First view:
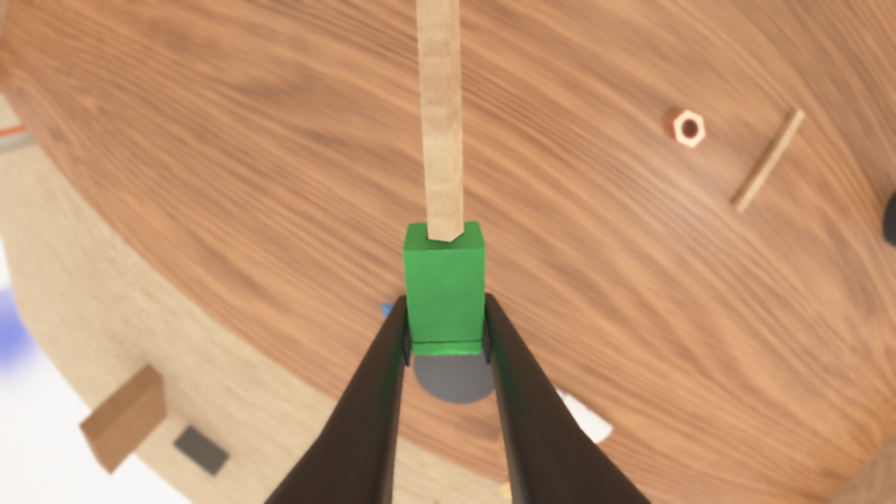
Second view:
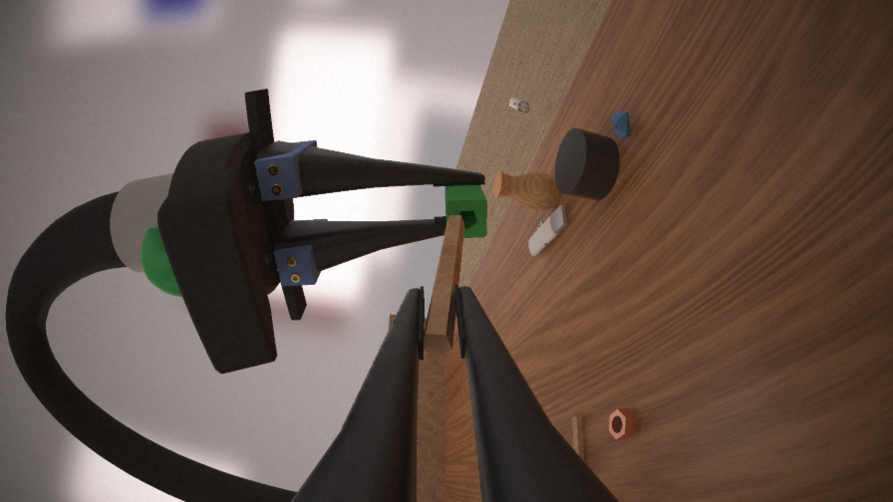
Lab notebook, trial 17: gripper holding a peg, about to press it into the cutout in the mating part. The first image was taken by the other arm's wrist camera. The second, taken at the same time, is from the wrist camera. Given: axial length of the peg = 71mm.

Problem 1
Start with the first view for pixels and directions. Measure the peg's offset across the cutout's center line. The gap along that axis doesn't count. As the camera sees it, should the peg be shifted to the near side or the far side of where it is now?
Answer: the far side
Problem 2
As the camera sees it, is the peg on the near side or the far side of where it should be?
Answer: the near side
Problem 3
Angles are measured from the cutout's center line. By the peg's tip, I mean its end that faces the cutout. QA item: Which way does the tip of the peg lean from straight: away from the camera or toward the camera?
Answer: The tip leans 7° away from the camera.
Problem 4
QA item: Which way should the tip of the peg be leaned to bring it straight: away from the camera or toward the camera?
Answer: The tip should be leaned 7° toward the camera.
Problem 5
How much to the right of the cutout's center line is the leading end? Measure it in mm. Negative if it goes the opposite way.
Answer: 0
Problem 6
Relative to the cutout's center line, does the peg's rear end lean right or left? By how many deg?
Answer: left, 1°
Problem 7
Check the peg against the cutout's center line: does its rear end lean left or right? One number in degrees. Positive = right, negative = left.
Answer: -1
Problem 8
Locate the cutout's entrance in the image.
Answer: [443, 234]
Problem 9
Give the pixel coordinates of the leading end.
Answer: [444, 232]
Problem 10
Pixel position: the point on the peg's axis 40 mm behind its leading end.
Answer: [436, 14]
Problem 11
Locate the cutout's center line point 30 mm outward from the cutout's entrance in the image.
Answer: [439, 85]
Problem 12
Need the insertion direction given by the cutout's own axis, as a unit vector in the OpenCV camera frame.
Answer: [0.02, 0.91, 0.41]
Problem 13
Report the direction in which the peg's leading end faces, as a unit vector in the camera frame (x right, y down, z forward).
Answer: [0.03, 0.85, 0.52]
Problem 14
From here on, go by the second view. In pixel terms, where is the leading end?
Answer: [455, 222]
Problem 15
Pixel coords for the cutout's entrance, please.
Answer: [467, 219]
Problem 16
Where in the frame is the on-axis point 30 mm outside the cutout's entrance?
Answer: [475, 254]
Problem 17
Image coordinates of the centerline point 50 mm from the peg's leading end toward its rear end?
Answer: [444, 293]
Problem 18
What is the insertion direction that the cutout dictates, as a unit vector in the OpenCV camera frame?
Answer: [-0.04, -0.45, 0.89]
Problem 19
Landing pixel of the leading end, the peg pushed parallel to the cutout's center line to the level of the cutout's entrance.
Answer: [455, 220]
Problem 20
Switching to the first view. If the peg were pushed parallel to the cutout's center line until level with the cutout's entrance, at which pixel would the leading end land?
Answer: [444, 243]
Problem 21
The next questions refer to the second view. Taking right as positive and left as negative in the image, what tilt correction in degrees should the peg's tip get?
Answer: -7°
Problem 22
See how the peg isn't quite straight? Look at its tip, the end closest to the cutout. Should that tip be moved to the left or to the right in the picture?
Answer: Left
